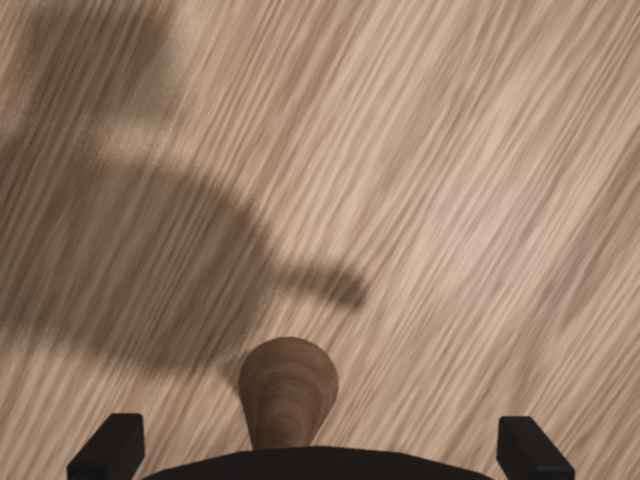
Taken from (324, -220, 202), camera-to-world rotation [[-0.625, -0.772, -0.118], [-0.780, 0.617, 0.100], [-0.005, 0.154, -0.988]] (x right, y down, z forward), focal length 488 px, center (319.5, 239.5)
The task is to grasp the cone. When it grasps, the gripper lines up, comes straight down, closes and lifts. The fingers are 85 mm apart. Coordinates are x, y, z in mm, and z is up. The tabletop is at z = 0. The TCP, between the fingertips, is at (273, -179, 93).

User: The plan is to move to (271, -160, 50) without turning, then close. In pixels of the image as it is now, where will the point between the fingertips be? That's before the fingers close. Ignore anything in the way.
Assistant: (279, 403)

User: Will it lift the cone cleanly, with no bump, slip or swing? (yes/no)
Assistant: no
